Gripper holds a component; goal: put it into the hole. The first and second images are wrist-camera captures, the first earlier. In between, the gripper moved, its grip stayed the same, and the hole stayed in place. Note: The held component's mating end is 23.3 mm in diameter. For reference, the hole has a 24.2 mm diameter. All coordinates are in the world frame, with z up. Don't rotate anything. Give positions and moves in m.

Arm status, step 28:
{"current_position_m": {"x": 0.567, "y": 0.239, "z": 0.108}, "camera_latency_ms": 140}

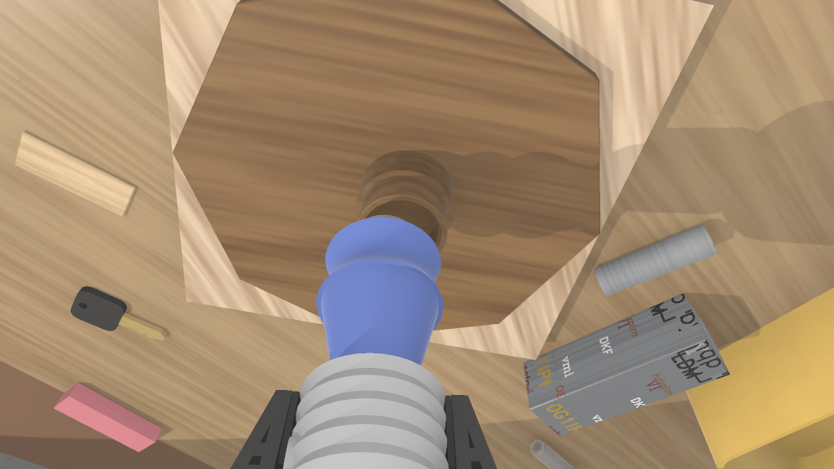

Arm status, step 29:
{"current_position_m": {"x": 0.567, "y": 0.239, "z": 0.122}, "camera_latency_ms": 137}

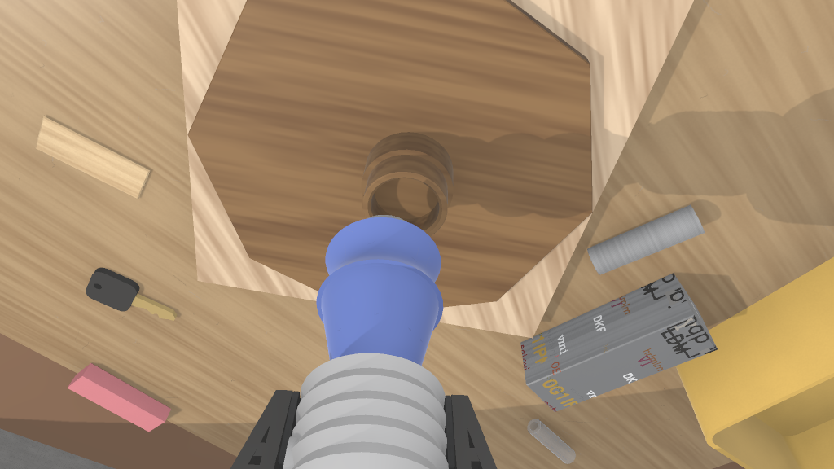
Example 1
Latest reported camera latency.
137 ms

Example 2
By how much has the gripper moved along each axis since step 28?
{"x": 0.000, "y": 0.000, "z": 0.014}

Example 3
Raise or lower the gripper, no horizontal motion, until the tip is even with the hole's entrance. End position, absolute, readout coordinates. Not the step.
{"x": 0.567, "y": 0.239, "z": 0.105}
